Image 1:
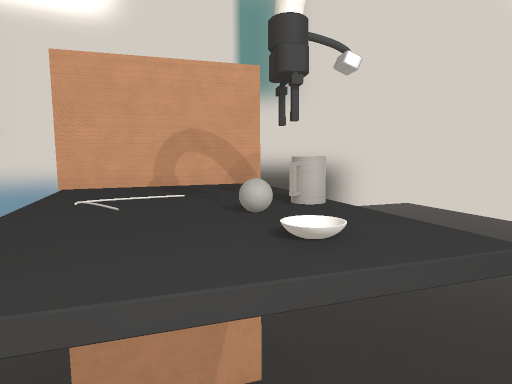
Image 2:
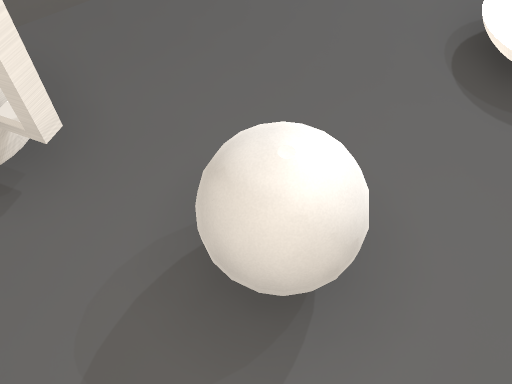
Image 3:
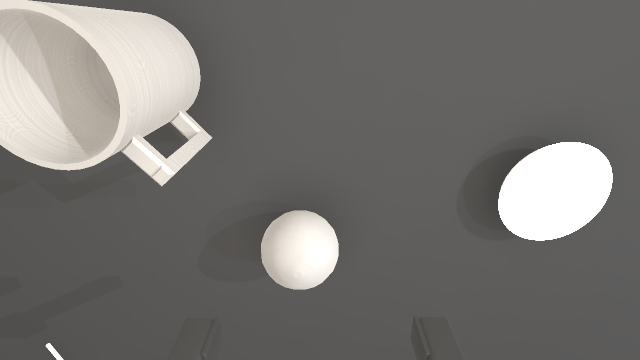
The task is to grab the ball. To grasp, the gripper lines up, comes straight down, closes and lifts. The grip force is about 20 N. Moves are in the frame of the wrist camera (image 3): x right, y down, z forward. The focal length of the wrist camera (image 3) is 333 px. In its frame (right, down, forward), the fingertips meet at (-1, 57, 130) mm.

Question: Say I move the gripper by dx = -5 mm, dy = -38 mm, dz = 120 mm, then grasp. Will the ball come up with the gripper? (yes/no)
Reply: no

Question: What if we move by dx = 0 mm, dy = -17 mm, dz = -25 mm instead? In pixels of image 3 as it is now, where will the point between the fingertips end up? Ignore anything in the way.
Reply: (315, 307)

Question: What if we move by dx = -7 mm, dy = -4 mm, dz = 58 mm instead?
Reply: (304, 275)

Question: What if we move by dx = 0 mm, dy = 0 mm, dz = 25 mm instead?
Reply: (316, 303)

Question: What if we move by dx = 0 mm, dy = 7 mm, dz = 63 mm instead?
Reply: (317, 290)

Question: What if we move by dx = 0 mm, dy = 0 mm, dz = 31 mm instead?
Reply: (317, 299)

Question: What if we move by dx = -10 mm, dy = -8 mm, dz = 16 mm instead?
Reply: (293, 292)

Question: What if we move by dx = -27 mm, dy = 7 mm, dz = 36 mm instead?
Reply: (262, 309)

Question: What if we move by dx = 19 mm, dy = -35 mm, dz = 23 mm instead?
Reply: (359, 229)
